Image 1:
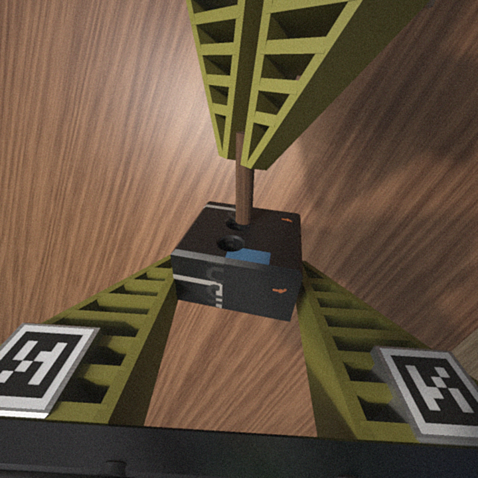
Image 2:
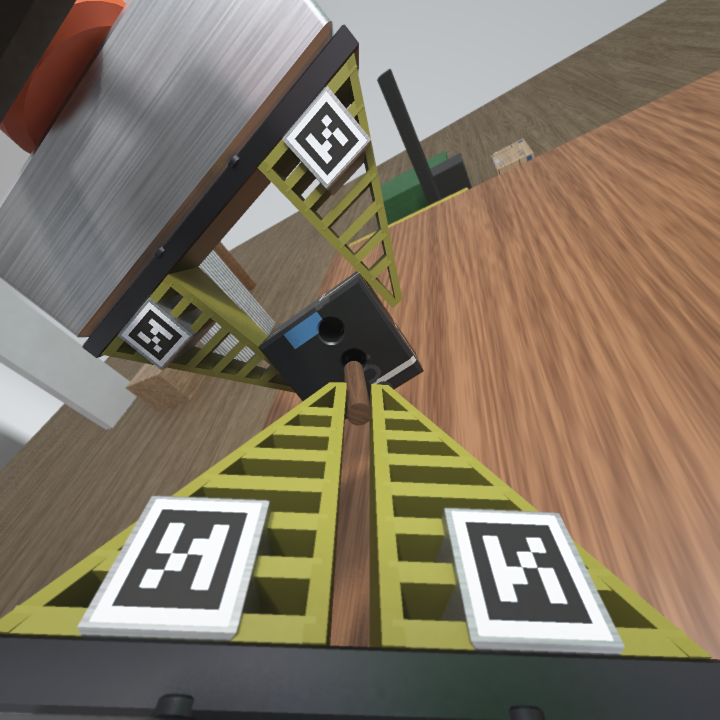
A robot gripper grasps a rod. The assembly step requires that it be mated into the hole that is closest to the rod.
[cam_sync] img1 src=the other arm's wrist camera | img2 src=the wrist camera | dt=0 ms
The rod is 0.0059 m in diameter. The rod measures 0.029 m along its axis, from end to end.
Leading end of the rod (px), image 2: (353, 369)
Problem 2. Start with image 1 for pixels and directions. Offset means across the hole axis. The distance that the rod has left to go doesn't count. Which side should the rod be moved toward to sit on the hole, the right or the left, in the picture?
left
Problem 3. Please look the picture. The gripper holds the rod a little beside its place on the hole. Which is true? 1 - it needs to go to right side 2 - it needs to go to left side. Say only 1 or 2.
2
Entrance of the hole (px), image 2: (354, 361)
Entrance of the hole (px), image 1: (238, 223)
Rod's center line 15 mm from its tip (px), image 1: (244, 179)
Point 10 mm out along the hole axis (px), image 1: (240, 197)
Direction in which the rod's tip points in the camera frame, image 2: [-0.06, -0.34, 0.94]
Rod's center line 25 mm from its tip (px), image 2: (358, 407)
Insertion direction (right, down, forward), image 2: [0.00, -0.34, 0.94]
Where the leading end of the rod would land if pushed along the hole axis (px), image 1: (243, 221)
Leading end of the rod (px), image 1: (243, 220)
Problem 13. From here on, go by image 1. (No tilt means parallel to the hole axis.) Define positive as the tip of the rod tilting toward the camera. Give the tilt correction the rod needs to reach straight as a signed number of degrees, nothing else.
-3
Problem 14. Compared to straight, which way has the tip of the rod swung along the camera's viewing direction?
Toward the camera
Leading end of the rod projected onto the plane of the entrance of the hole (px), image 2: (353, 369)
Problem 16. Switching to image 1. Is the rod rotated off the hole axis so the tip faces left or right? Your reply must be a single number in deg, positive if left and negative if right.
-3
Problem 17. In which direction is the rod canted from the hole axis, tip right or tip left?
Right
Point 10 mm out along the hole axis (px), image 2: (353, 373)
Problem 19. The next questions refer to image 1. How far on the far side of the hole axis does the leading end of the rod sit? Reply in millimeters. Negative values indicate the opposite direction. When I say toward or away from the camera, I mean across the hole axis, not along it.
2
